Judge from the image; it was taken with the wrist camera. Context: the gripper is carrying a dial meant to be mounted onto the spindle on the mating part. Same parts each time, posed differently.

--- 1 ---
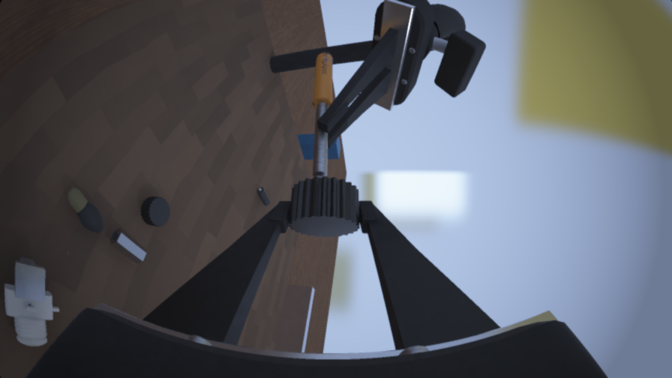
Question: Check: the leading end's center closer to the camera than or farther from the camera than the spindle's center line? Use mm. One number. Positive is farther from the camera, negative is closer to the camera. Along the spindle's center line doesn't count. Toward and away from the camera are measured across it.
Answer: -3
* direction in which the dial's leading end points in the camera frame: [0.01, -0.90, 0.45]

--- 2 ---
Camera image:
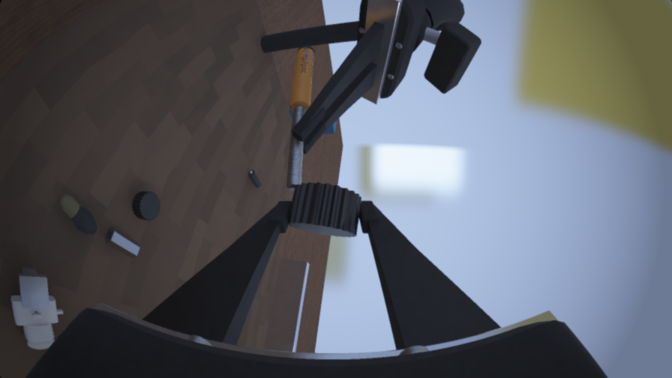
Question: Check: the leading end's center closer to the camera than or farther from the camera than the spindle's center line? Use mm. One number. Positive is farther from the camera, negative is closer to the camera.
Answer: -9
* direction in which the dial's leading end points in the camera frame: [0.15, -0.94, 0.30]

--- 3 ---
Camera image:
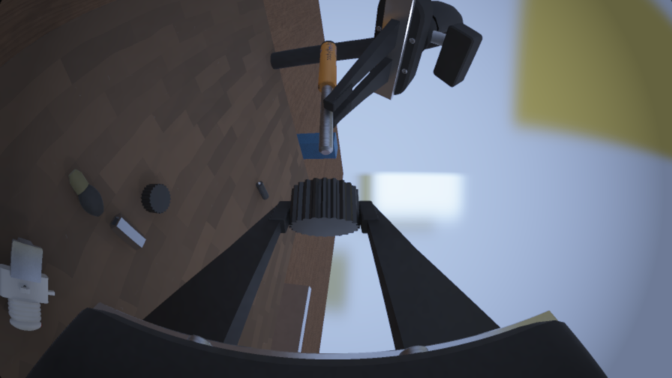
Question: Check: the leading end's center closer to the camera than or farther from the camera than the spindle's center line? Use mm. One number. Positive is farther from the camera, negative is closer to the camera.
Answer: 0
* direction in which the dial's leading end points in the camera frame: [-0.01, -0.91, 0.42]

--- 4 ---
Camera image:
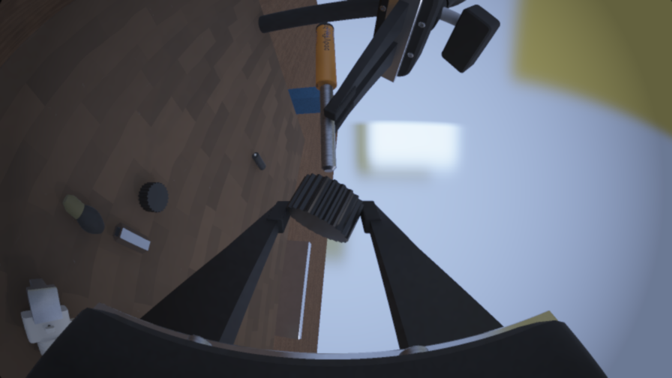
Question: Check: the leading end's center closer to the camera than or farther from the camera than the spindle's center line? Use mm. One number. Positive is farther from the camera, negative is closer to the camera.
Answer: 0
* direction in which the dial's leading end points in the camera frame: [0.44, -0.81, 0.38]

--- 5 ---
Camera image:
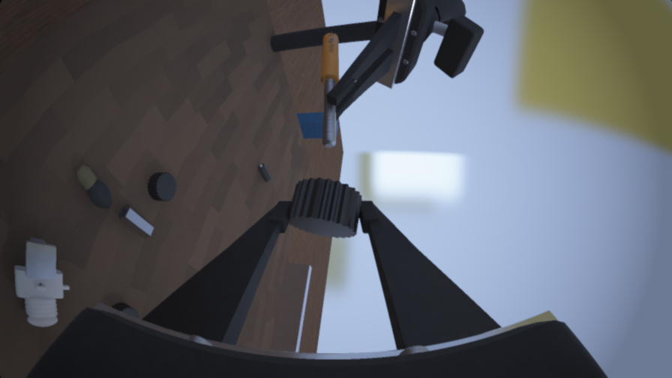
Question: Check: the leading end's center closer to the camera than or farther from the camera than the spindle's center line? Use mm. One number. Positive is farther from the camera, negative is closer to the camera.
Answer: -8
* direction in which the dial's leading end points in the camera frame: [0.17, -0.90, 0.40]

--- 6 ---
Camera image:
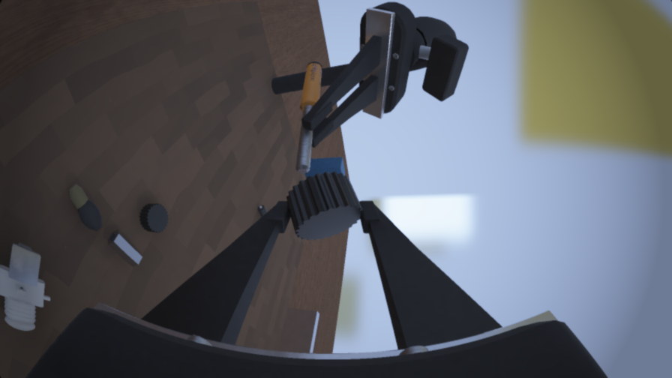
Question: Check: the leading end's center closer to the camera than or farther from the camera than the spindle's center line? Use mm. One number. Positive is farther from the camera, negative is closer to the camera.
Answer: -3
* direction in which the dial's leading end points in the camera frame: [-0.33, -0.81, 0.49]
